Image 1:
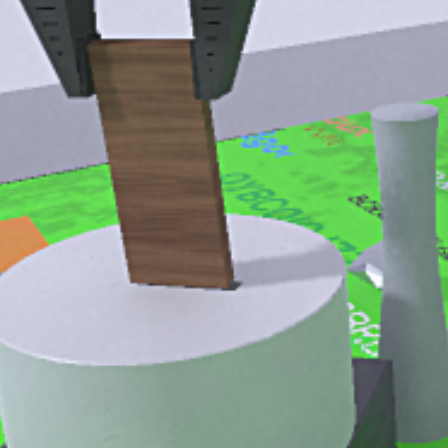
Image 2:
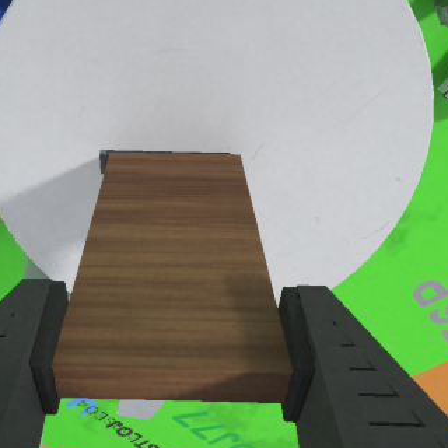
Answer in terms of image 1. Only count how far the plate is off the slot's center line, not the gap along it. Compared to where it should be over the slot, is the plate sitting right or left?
left

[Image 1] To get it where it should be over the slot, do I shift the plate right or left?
right

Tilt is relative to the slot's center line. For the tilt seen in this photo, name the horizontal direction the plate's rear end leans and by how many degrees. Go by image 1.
Left, 1.9°

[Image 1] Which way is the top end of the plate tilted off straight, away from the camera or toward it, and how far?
Toward the camera, 3.1 degrees

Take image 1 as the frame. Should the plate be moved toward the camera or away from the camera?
toward the camera

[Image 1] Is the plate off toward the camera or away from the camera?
away from the camera
